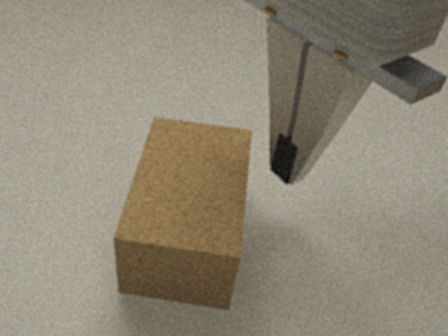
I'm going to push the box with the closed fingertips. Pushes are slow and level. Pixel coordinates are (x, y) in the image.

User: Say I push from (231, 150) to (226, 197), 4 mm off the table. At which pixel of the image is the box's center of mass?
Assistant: (188, 207)

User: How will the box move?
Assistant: It slides, and turns clockwise by about 20° (seen from above).
